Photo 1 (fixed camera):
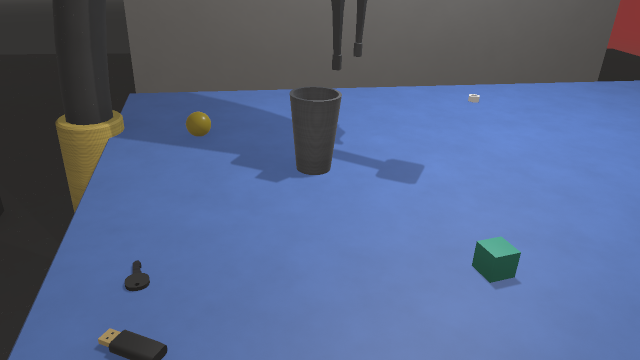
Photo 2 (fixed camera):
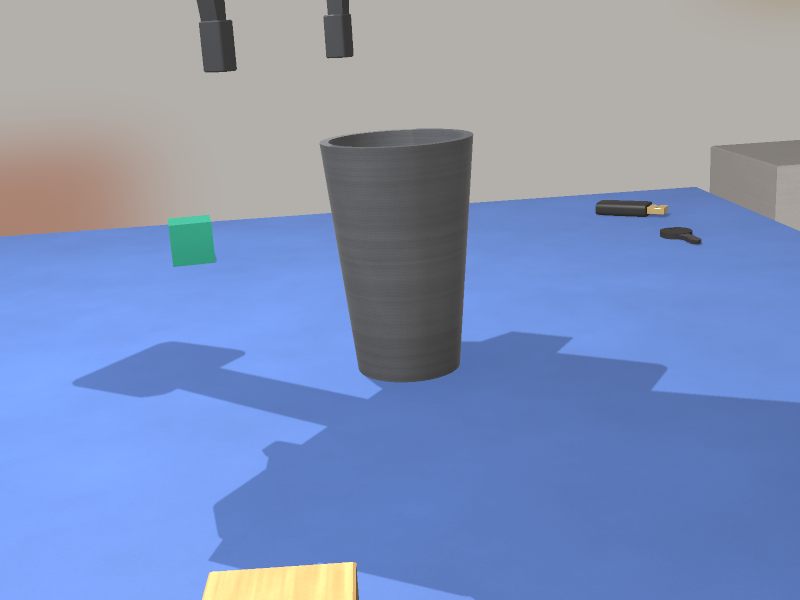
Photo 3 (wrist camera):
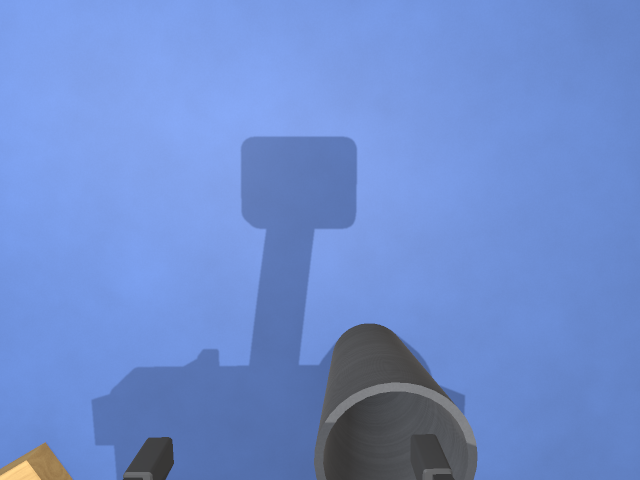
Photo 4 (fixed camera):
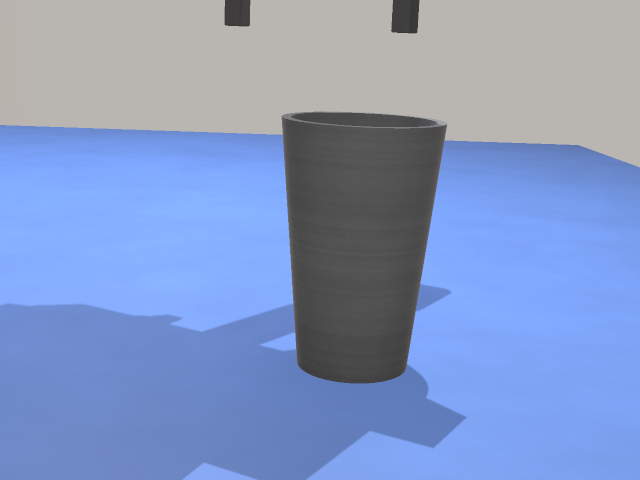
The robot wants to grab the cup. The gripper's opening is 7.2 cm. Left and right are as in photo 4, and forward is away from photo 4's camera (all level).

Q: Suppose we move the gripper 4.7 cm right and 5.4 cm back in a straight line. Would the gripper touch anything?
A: No
